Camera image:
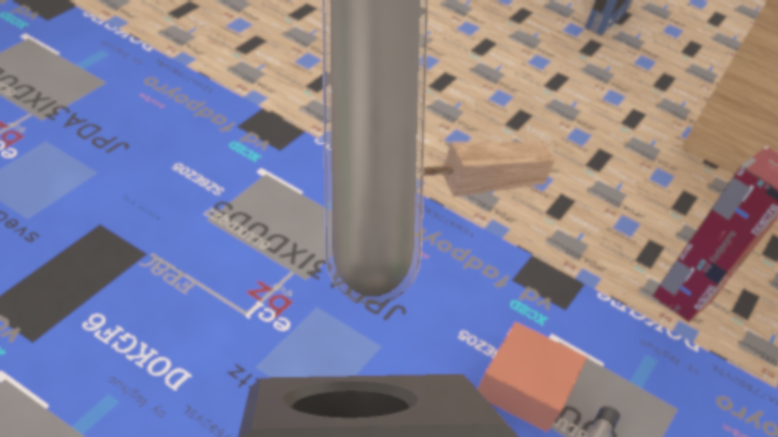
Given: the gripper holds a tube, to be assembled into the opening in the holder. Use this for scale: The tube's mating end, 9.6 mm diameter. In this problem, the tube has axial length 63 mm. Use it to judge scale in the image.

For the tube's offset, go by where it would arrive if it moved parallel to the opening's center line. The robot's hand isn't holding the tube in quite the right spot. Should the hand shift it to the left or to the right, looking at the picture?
It should shift it to the left.
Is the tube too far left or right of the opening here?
right
